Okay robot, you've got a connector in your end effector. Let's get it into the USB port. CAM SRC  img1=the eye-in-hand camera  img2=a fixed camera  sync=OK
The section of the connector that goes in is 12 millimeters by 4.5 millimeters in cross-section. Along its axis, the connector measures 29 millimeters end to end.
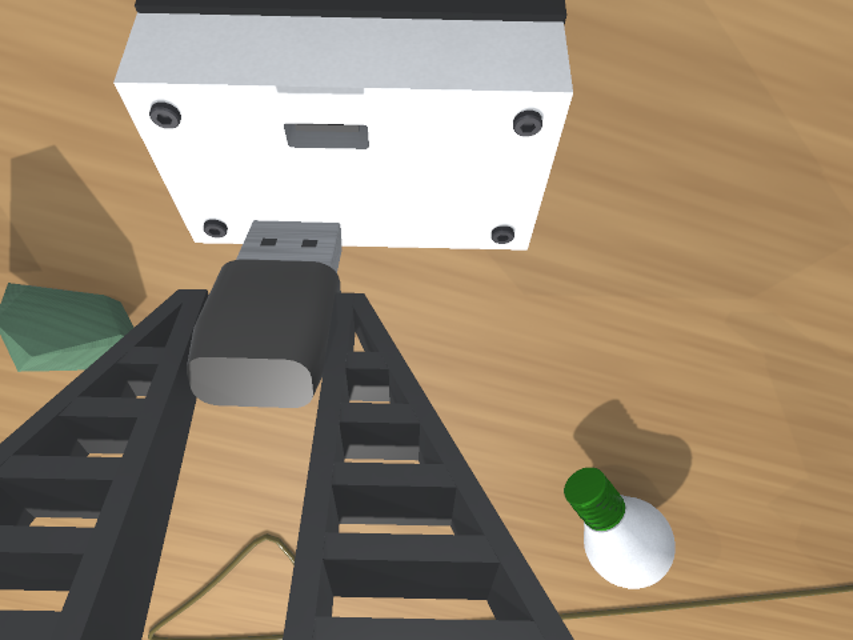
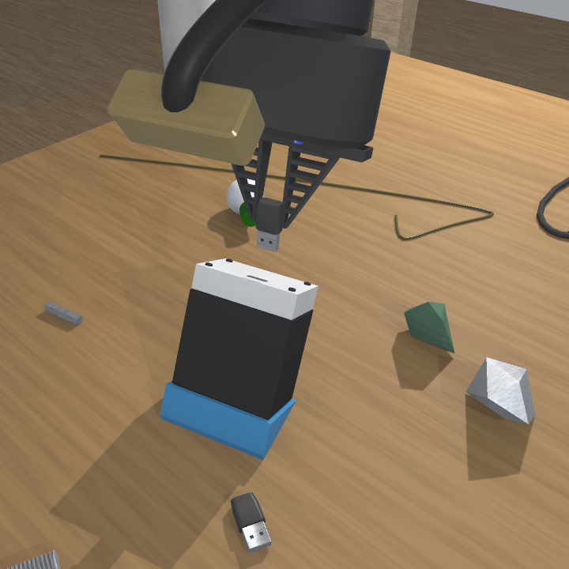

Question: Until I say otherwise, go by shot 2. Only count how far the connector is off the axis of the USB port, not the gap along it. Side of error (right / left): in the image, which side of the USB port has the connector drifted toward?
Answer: Right
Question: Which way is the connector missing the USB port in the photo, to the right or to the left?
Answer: It's missing it to the right.
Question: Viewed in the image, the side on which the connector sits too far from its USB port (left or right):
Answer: Right
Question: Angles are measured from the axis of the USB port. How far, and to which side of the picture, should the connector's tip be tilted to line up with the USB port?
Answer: 7° to the left
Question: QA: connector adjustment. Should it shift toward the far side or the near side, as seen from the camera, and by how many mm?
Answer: Far side, 1.3 mm
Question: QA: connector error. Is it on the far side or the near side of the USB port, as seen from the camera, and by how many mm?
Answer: Near side, 1.3 mm
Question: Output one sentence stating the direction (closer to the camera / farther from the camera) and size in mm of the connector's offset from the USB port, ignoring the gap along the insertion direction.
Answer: The connector is 1.3 mm closer to the camera.
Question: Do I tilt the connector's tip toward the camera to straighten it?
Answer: Yes.
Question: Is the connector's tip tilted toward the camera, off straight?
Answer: No.
